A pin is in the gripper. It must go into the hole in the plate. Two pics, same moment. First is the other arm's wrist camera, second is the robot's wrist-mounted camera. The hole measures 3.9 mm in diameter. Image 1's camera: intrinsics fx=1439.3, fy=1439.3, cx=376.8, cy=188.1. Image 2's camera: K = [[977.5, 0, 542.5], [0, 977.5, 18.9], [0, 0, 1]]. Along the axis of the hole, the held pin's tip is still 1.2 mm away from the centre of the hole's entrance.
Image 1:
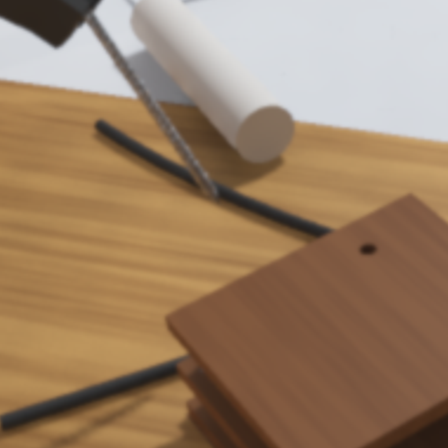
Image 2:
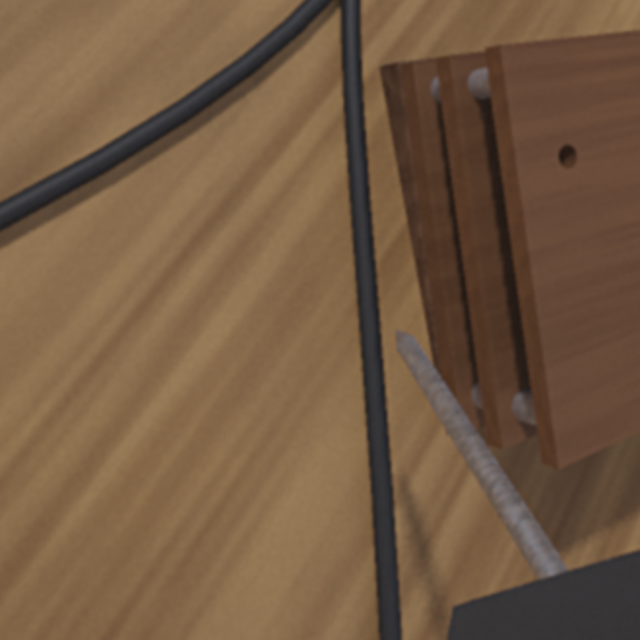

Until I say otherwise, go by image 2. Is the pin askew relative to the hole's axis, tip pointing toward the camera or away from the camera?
away
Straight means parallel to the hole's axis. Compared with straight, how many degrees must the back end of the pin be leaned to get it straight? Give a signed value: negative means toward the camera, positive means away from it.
+11°
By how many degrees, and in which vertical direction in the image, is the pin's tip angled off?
19° up
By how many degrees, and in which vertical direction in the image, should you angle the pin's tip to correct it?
19° down
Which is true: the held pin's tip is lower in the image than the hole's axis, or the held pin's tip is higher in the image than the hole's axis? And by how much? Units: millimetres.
lower, 26.5 mm
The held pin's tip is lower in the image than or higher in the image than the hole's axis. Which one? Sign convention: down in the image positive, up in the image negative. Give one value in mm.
26.5
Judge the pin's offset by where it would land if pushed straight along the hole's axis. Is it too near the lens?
Yes
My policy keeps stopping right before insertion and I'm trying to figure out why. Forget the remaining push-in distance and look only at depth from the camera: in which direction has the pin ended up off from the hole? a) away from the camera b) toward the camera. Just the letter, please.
b
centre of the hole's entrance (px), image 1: (368, 249)
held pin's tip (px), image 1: (219, 203)
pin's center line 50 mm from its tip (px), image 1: (101, 34)
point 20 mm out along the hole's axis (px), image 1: (359, 178)
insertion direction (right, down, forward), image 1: [0.09, 0.79, 0.61]
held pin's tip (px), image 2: (397, 330)
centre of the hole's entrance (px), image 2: (567, 156)
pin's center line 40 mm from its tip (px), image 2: (511, 510)
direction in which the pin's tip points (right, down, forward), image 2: [-0.42, -0.16, 0.89]
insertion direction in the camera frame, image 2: [-0.62, 0.14, 0.77]
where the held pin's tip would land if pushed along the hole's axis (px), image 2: (393, 329)
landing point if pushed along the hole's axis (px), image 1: (220, 207)
